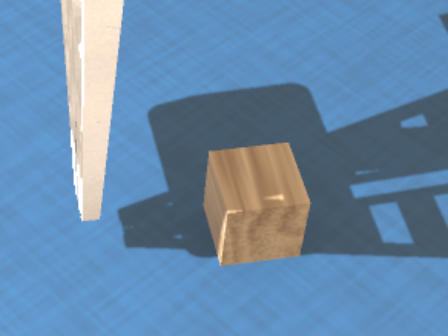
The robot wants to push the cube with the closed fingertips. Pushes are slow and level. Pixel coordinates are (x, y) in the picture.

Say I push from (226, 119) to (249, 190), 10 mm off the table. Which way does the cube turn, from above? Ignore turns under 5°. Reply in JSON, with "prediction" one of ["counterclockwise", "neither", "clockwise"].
{"prediction": "neither"}

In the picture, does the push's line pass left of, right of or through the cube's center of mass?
Through it

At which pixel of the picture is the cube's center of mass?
(254, 204)
